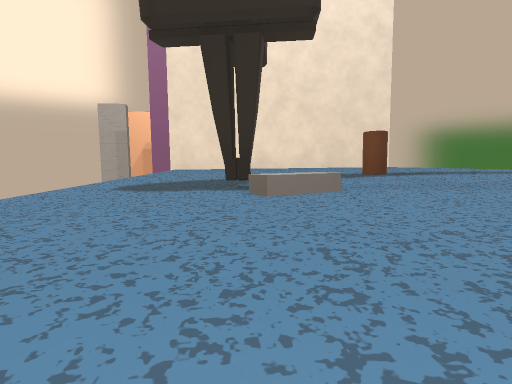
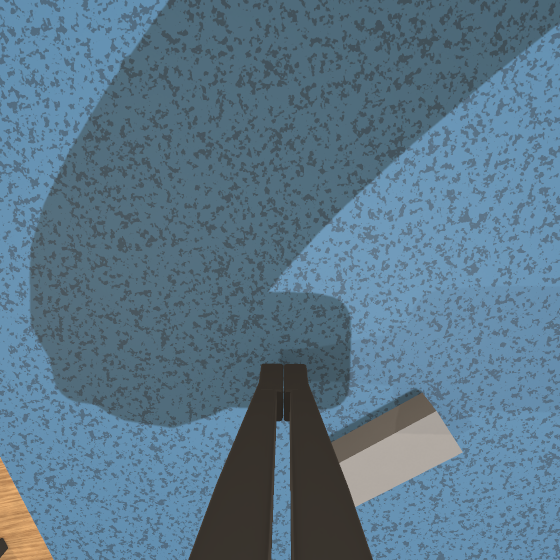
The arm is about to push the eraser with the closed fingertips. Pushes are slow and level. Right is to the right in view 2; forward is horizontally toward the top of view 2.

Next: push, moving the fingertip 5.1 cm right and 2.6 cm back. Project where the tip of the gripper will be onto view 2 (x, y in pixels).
[411, 437]

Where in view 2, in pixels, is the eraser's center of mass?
[382, 452]

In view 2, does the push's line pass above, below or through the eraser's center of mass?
Above it

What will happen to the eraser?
It slides, and turns clockwise by about 35° (seen from above).

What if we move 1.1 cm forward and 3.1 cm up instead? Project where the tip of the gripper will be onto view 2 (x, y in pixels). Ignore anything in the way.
[282, 403]

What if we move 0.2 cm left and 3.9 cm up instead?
[273, 460]

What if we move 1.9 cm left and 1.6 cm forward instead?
[232, 338]

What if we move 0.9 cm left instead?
[258, 377]
